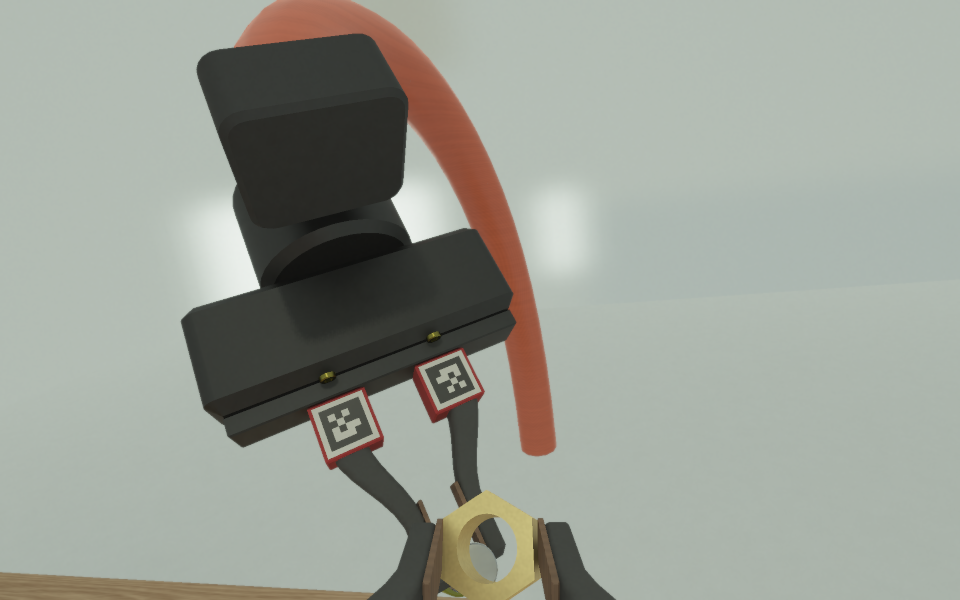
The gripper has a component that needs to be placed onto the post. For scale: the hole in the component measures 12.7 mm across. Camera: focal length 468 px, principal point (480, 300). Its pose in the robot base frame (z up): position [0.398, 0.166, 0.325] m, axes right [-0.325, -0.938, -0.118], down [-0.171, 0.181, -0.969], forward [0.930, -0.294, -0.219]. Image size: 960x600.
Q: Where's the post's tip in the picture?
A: (475, 568)

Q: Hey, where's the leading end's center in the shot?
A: (496, 548)

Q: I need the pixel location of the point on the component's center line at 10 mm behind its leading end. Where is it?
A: (486, 547)

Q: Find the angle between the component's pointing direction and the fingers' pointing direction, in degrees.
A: 32 degrees

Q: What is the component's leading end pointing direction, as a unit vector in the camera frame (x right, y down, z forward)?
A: [0.24, 0.47, 0.85]

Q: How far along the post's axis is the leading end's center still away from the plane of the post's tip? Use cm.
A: Unclear when looking along the axis: about 1.5 to 3 cm. A side view would help.

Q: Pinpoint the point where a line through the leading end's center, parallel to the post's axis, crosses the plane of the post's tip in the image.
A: (483, 551)

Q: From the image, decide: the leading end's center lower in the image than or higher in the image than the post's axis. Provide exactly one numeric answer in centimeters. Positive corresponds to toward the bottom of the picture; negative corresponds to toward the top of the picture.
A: -0.4

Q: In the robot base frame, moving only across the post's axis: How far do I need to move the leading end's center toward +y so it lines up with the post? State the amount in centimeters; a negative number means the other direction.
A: +0.3

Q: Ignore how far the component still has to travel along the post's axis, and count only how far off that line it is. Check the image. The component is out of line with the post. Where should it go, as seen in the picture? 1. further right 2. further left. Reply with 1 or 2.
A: 2

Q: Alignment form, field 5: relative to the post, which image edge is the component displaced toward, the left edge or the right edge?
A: Right edge

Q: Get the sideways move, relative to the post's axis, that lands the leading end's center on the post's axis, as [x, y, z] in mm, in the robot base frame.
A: [-2.0, 3.0, -2.4]

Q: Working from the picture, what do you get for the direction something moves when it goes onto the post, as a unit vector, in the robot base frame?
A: [0.77, 0.00, -0.64]

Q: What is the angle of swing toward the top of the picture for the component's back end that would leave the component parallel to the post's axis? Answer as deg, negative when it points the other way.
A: +1

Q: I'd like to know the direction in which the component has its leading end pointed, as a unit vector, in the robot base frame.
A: [0.63, -0.39, -0.67]

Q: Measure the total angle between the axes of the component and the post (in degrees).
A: 24 degrees
